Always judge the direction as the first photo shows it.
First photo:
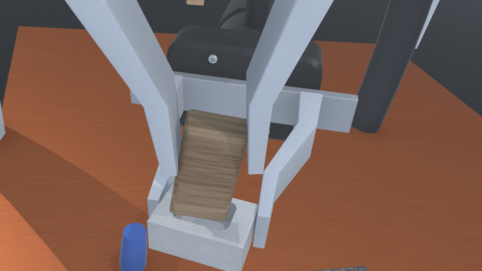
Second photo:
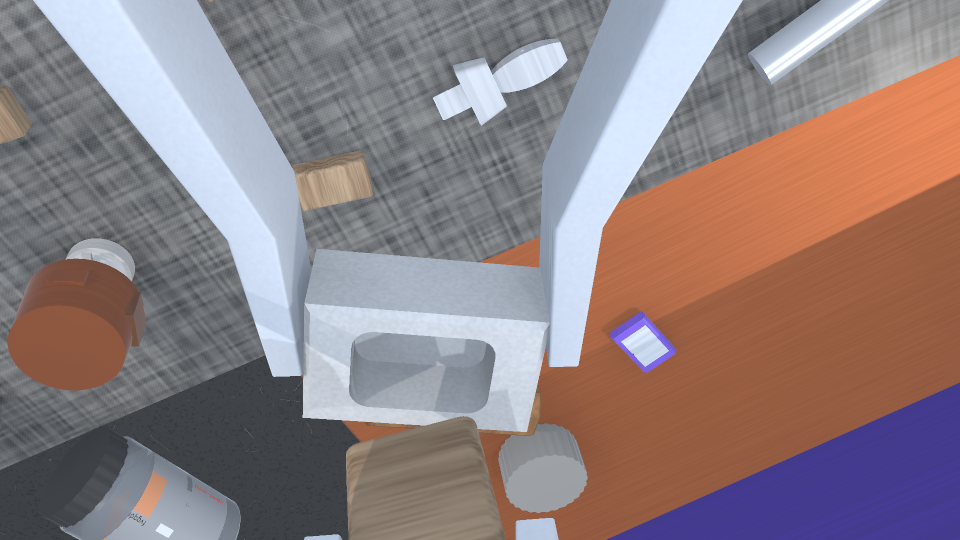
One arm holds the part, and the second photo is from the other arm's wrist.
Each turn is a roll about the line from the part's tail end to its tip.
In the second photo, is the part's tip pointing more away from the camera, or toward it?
away
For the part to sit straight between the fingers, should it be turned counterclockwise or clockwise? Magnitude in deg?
1 degree clockwise
